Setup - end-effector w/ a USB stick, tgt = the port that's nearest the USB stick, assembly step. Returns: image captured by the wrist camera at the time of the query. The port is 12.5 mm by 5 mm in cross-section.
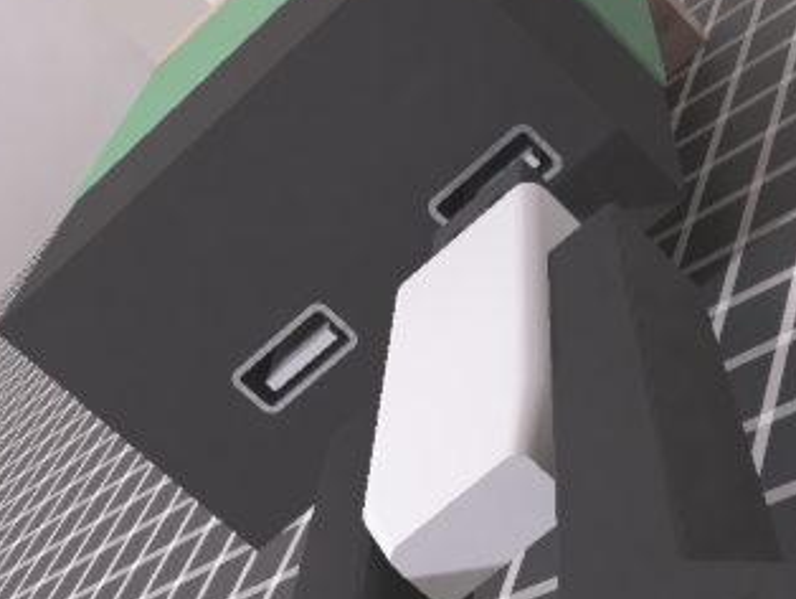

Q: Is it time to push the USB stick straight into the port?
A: Yes. It's lined up and straight, so push it straight in.
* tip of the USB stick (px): [493, 210]
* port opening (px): [494, 185]
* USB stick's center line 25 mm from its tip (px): [488, 333]
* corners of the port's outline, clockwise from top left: [433, 207], [522, 129], [556, 163], [467, 239]
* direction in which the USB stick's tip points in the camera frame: [0.02, -0.36, 0.93]
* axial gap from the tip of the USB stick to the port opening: 6.1 mm
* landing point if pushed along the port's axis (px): [494, 185]
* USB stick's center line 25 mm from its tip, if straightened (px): [487, 335]
